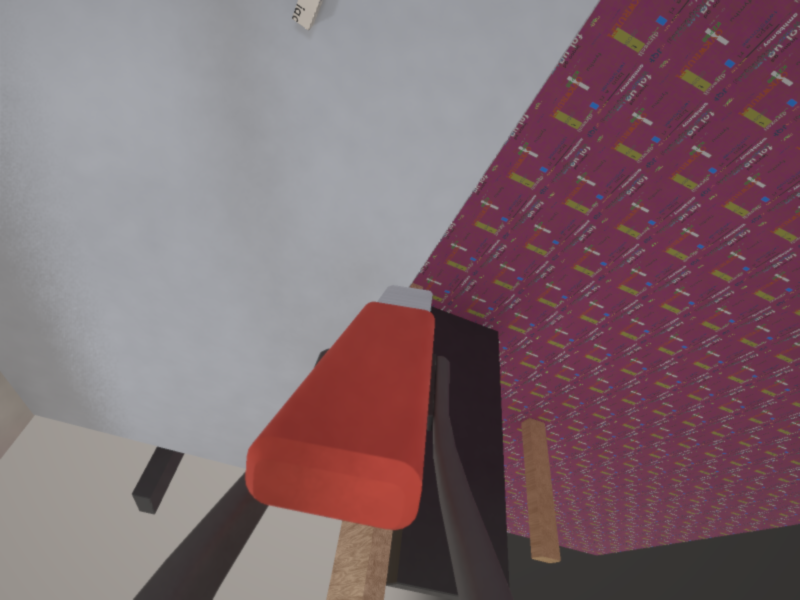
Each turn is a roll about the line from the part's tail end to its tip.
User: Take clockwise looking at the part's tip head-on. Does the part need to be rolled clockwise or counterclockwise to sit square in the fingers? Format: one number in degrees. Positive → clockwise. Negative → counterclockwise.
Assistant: 6
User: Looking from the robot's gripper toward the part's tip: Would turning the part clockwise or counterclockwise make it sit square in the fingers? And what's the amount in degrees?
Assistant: counterclockwise, 6°
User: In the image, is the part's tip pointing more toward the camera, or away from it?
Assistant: away
